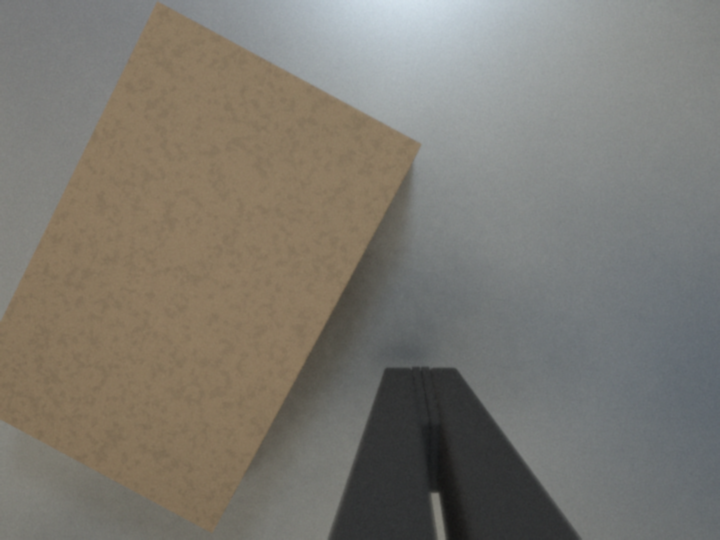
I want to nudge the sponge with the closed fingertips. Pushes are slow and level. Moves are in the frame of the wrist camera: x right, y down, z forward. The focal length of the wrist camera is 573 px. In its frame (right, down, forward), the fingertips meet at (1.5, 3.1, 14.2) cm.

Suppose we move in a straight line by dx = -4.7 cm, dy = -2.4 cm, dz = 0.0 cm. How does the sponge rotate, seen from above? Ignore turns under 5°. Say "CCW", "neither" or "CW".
neither

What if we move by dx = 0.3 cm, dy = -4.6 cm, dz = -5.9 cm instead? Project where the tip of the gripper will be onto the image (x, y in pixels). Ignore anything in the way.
(482, 168)

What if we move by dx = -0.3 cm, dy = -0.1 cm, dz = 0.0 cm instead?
(406, 390)

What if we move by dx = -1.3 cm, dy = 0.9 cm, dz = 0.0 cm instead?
(365, 431)

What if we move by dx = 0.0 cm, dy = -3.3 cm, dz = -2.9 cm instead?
(435, 259)
